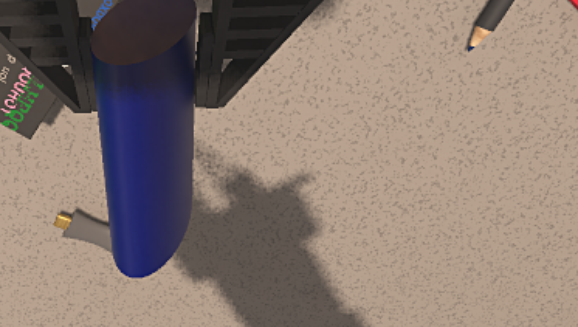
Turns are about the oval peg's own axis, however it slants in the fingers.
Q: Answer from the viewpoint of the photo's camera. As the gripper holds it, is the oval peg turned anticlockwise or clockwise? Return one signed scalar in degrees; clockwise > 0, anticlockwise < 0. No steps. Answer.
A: 14

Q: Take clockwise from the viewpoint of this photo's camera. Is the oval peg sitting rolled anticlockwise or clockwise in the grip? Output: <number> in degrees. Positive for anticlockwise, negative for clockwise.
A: -14
